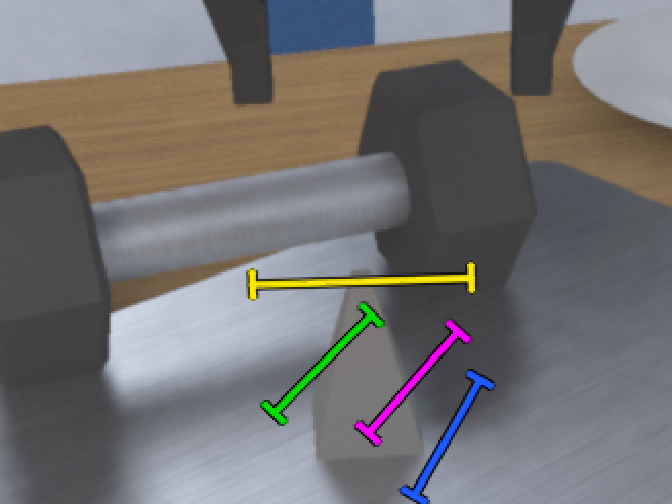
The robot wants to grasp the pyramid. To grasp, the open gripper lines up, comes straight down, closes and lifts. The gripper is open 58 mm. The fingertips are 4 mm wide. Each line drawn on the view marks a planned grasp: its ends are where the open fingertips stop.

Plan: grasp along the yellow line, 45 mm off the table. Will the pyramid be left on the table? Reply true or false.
false
